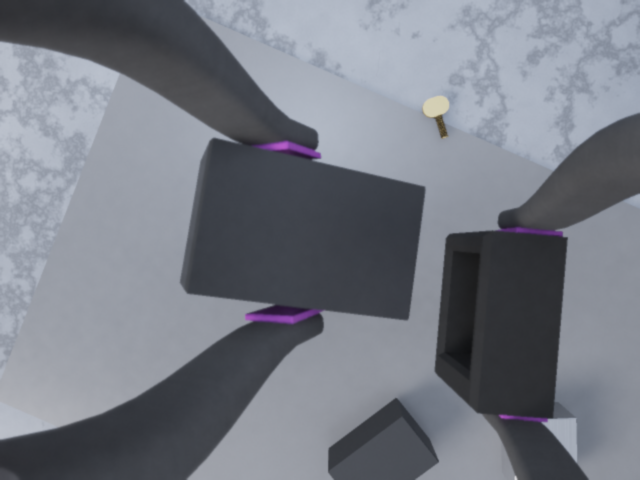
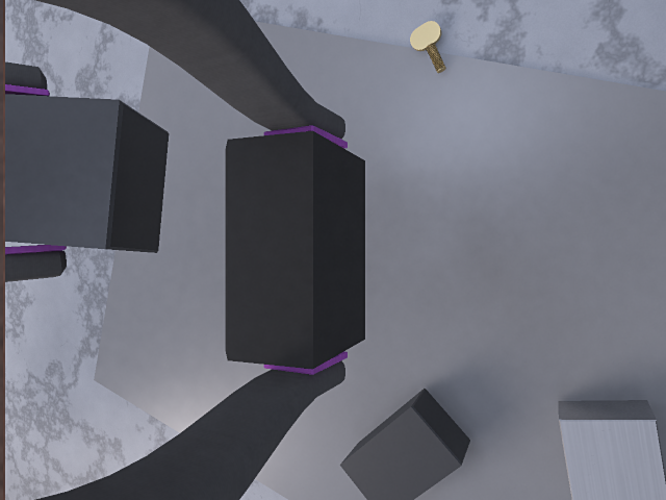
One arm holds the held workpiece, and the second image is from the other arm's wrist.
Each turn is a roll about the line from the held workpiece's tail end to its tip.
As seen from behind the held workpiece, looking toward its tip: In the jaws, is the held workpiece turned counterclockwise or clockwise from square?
Counterclockwise

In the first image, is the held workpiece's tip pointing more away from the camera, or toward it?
Away

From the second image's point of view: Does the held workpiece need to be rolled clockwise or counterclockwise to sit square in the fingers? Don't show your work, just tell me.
Counterclockwise

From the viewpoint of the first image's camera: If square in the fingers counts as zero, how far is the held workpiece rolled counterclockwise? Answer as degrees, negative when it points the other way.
+2
